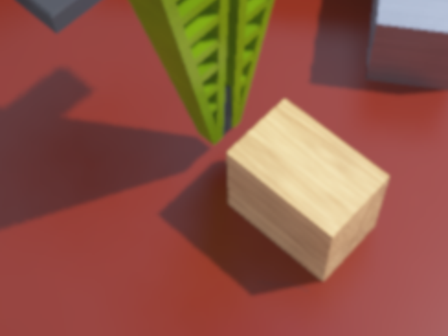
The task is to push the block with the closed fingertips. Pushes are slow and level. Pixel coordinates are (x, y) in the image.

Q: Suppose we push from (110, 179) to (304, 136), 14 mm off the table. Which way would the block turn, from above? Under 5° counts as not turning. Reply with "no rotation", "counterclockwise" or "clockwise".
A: clockwise

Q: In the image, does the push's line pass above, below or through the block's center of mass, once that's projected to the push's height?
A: Above it

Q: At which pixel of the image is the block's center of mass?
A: (304, 190)

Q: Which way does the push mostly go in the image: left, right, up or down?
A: right
